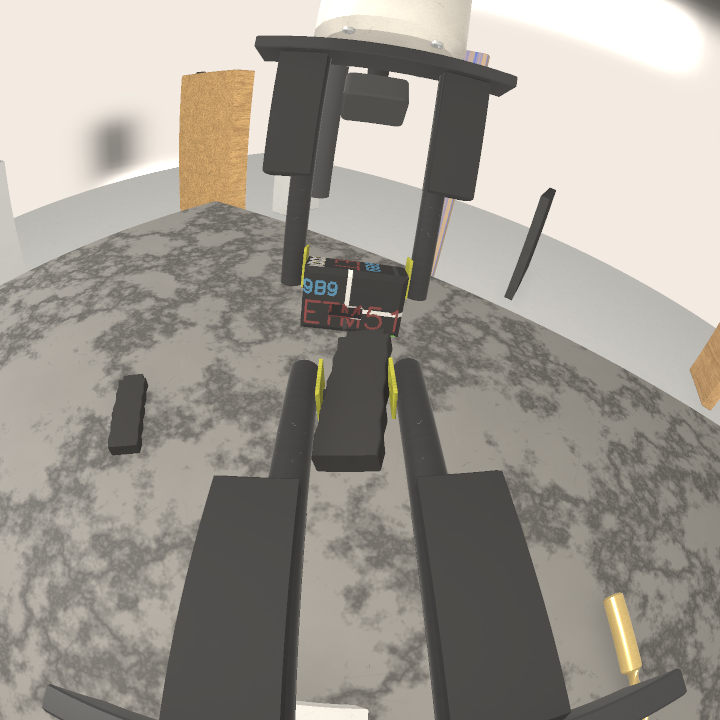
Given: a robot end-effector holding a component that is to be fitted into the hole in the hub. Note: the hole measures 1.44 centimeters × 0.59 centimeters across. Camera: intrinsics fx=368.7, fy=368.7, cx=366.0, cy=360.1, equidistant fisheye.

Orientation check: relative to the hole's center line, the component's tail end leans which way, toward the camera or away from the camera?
away

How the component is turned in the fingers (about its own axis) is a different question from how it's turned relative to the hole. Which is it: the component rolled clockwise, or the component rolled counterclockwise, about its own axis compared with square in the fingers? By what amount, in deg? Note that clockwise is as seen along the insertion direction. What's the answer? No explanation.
counterclockwise, 9.5 deg

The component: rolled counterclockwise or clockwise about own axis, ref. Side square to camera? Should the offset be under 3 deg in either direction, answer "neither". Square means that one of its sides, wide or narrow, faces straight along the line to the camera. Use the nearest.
counterclockwise

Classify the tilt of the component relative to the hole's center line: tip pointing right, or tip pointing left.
right

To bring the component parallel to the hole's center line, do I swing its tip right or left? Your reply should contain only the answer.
left

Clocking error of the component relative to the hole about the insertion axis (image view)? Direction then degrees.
CCW 16.9 deg

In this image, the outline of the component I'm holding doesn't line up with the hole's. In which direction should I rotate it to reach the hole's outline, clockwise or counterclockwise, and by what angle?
Clockwise, 16.9°.

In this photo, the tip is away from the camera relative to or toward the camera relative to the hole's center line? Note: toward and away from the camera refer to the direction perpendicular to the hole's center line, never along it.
away

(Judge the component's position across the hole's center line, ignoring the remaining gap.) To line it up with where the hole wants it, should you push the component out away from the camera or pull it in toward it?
Pull in

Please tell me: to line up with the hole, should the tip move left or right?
left

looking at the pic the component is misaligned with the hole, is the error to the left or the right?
to the right
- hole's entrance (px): (345,311)
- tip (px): (366,335)
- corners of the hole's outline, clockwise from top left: (329,303), (362,307), (361,319), (328,316)
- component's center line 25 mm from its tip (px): (359,379)
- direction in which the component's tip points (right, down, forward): [0.09, -0.62, 0.78]
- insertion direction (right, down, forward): [-0.03, -0.49, 0.87]
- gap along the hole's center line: 22 mm
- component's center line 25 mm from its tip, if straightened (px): (369,369)
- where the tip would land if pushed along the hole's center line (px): (365,313)
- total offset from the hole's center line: 8 mm
